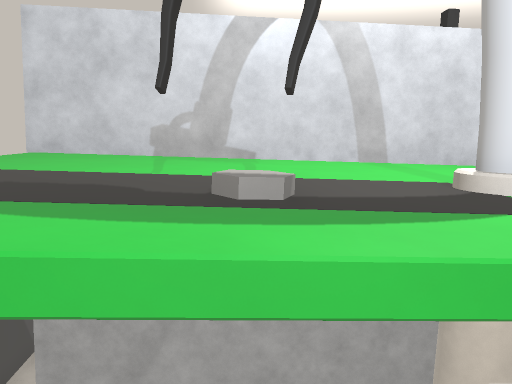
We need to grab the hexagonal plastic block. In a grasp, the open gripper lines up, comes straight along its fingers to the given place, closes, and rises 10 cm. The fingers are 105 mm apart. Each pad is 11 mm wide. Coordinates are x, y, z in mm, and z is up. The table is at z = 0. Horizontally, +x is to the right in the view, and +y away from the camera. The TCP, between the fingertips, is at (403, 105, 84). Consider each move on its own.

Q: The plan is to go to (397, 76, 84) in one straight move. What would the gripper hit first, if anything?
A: Nothing

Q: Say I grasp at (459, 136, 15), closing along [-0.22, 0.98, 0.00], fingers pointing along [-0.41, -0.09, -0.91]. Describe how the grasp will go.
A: A finger catches its edge, and pushes it aside.

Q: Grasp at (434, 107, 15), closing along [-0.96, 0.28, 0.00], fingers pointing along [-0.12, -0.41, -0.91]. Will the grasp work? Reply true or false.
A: true
